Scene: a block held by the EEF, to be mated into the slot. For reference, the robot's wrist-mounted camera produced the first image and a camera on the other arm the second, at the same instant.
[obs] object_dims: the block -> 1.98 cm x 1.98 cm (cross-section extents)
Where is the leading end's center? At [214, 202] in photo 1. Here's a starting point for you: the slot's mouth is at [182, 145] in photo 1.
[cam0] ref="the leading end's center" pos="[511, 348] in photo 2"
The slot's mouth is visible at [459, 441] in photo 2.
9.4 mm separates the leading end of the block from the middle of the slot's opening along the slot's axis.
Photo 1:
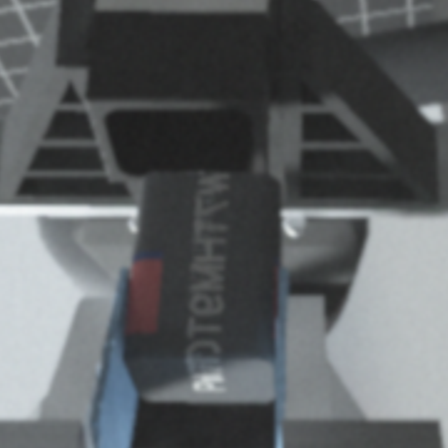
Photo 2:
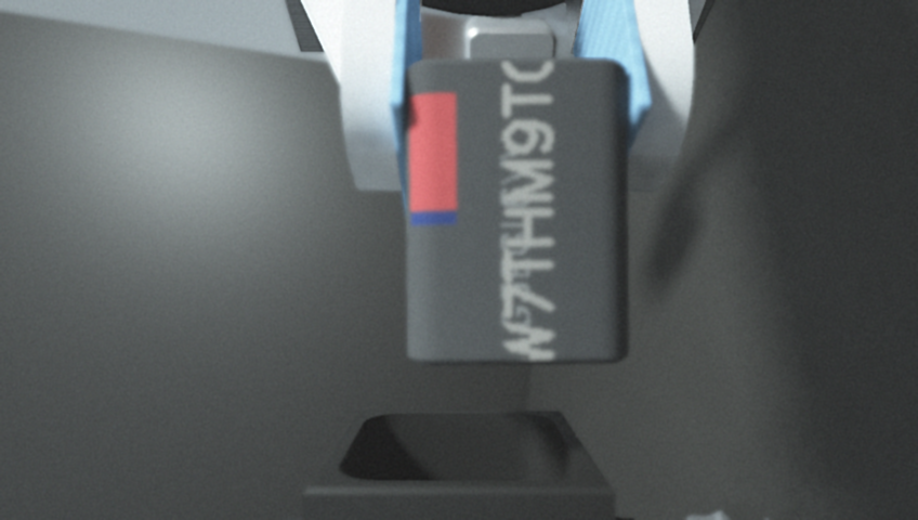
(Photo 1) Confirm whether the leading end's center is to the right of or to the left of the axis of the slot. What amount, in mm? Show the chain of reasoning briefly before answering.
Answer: Leading end at [214, 202], slot at [182, 145]
Gap along the axis ≈ 9.4 mm
Pushed straight in, it lands at [217, 145]
Its miss has a component of 35.3 px to the right
Scale that way ≈ 6.71 px/mm
Offset = 35.3 / 6.71 = 5.3 mm
Answer: Right, 5.3 mm
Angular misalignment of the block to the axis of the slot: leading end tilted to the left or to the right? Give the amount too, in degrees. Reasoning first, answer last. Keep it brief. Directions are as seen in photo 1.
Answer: Leading end at [214, 202]
20 mm back along its center line: [206, 335]
If it were straight, that would be at [207, 335]
The difference has a component of 1.3 px to the left
At about 7.4 px/mm, that's 1.3 / 7.4 = 0.2 mm
Its back end leans asin(0.2 / 20) = 1° that way, so its leading end points to the right
Answer: Right, 1 degree
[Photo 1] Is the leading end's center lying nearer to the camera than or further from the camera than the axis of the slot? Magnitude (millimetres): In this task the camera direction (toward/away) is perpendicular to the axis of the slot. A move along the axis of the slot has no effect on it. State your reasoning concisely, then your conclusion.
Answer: Photo 1: leading end at [214, 202], slot at [182, 145]
Photo 2: leading end at [511, 348], slot at [459, 441]
Let g be the gap along the axis, d the offset away from photo 1's camera, and s the offset to the right in photo 1
s ≈ 5.3 mm
In photo 1 it looks 7.9 mm out along the axis: 0.88 g + 0.48 d - 0.01 s = 7.9
In photo 2 it looks 9.0 mm out along the axis: 0.96 g - 0.29 d - 0.03 s = 9.0
Solving: g = 9.4 mm, d = -0.6 mm
Answer: Nearer, 0.6 mm
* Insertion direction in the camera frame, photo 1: [0.01, -0.85, 0.52]
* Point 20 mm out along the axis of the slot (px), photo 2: [459, 244]
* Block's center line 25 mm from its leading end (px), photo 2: [509, 101]
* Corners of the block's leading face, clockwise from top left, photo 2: [423, 336], [583, 335], [629, 363], [411, 365]
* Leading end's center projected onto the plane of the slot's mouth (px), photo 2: [511, 441]
